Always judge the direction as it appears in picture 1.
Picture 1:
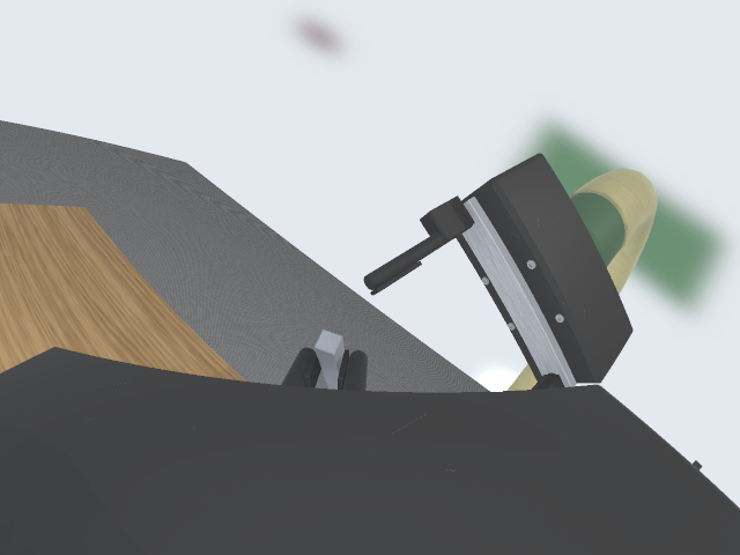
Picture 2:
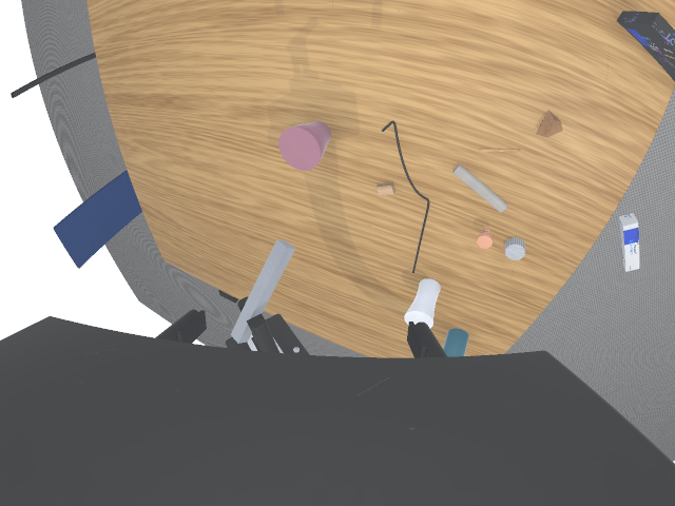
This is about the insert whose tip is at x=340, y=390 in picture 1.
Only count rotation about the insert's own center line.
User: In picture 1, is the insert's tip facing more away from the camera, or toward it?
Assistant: away
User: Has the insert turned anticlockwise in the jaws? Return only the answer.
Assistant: no
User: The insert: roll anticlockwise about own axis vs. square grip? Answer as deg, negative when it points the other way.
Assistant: -18
